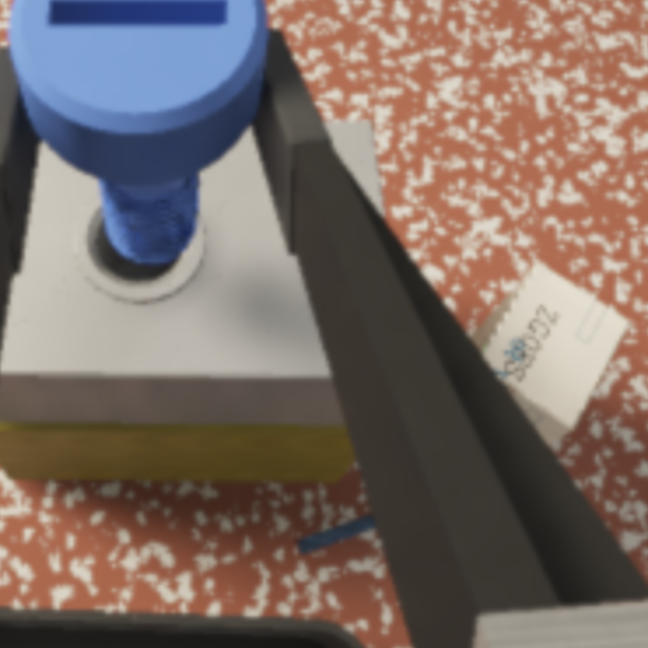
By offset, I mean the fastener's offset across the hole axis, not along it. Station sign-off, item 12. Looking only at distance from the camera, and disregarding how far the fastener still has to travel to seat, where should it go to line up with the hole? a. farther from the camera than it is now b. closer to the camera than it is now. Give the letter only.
a
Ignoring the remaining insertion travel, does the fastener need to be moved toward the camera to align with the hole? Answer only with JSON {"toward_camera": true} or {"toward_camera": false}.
{"toward_camera": false}
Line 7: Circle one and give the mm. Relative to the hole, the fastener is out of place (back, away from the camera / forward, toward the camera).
Forward, toward the camera, 5.3 mm
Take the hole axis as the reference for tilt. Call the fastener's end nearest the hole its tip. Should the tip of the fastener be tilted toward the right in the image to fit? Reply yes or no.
no
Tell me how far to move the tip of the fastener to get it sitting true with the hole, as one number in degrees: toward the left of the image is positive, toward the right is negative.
2°
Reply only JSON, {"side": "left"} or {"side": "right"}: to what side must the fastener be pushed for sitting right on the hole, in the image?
{"side": "left"}
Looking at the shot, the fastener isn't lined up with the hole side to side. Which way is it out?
Right
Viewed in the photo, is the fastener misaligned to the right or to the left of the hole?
Right
